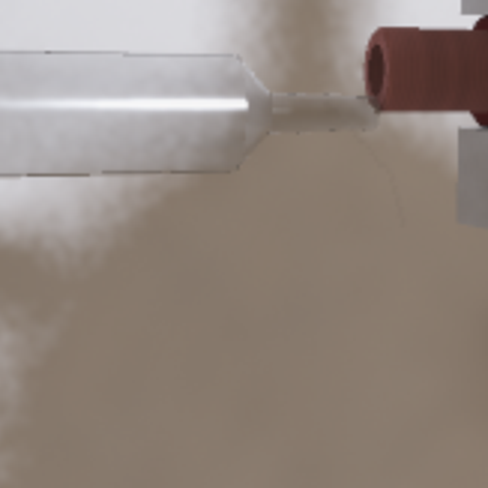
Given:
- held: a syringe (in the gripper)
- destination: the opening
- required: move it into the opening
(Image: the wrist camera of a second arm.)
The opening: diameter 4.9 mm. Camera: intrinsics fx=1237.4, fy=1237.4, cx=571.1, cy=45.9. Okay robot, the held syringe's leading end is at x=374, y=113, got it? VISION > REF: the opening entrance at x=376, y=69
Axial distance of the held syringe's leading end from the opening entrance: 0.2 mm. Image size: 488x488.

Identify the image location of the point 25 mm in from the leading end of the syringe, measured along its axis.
x=88, y=113
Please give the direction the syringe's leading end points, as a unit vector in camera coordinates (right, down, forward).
[0.90, 0.02, 0.44]
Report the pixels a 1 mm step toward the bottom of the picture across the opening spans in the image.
10.7
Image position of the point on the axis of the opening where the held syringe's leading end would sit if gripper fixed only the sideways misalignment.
x=374, y=69
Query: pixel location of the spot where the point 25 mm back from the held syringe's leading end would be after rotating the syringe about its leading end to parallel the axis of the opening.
x=88, y=113
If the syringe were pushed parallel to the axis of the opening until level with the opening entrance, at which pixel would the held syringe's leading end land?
x=376, y=113
